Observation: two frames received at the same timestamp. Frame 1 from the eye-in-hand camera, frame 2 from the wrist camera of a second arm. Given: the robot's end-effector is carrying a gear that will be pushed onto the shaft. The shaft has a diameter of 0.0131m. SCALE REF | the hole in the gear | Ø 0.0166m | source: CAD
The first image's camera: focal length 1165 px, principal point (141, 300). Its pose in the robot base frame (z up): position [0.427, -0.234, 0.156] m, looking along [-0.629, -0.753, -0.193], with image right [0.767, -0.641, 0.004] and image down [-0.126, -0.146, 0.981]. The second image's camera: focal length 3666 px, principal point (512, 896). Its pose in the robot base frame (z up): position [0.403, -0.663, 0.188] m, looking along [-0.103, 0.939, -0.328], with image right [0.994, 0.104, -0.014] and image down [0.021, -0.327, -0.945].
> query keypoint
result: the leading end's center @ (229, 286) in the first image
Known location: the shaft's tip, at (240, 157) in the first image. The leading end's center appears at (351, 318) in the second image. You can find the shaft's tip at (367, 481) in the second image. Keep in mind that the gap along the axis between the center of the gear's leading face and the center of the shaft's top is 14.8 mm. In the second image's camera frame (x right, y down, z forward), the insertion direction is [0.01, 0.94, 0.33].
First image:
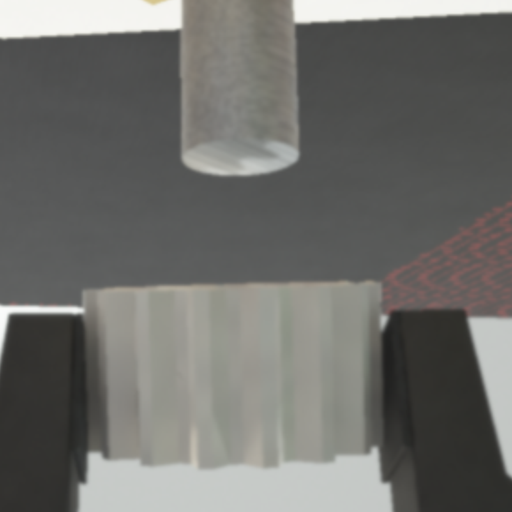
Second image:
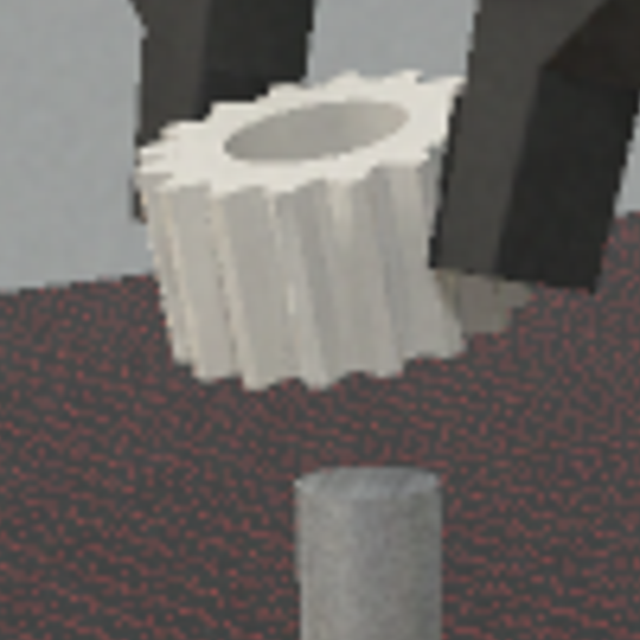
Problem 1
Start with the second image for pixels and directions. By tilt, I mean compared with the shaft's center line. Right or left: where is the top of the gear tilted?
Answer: left
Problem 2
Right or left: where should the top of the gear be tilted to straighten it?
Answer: right
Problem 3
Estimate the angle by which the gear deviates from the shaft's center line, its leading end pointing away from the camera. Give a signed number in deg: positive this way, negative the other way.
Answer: 9
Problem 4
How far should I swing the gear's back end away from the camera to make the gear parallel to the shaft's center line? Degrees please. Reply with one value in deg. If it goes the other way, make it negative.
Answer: 9
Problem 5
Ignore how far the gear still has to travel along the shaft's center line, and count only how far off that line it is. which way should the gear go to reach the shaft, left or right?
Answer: right
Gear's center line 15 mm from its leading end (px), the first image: (233, 421)
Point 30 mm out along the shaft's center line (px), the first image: (245, 423)
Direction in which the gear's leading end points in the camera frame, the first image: [-0.03, -1.00, -0.03]
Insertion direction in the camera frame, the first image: [0.00, -0.98, 0.19]
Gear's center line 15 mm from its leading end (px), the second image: (321, 159)
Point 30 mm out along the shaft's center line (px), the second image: (358, 149)
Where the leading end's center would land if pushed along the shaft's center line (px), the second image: (355, 479)
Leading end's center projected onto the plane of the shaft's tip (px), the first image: (227, 158)
